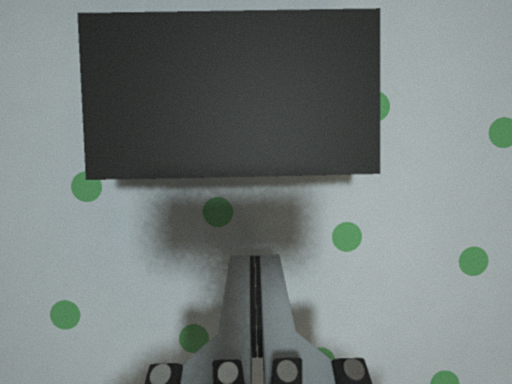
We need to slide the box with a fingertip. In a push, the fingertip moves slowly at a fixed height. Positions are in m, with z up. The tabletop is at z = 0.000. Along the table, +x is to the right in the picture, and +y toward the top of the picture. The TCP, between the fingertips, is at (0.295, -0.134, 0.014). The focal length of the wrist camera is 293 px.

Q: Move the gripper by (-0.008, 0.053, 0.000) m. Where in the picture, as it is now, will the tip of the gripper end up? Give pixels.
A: (231, 118)

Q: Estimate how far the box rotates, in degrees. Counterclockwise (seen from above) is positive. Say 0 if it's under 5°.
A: 0

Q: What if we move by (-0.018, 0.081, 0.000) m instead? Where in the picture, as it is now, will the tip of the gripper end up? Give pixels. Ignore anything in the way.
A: (202, 34)
